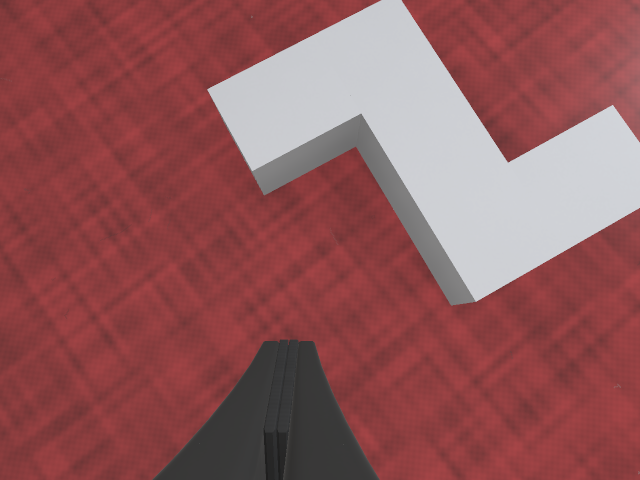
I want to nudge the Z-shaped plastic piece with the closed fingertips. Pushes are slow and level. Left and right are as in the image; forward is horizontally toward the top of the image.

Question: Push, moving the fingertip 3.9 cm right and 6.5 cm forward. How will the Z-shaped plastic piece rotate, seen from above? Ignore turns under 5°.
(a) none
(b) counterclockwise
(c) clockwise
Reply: a
